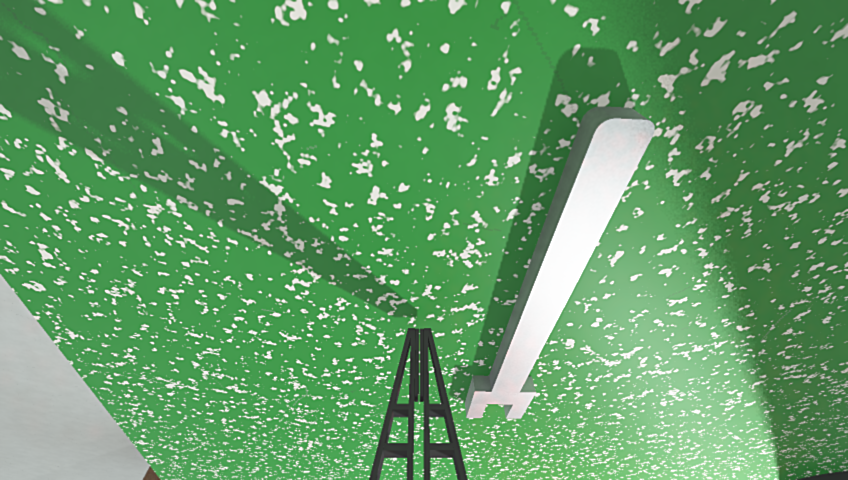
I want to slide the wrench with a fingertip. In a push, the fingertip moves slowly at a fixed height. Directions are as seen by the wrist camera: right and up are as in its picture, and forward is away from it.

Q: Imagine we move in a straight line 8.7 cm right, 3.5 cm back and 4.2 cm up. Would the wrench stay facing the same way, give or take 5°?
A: No.

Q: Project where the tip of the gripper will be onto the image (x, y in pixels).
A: (719, 221)

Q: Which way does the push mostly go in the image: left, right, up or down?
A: right

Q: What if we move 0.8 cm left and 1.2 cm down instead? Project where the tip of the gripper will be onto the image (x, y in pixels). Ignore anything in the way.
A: (399, 363)

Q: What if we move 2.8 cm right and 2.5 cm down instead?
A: (489, 394)

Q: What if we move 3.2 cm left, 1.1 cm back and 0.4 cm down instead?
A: (330, 350)

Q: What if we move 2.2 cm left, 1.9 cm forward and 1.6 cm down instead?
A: (371, 355)
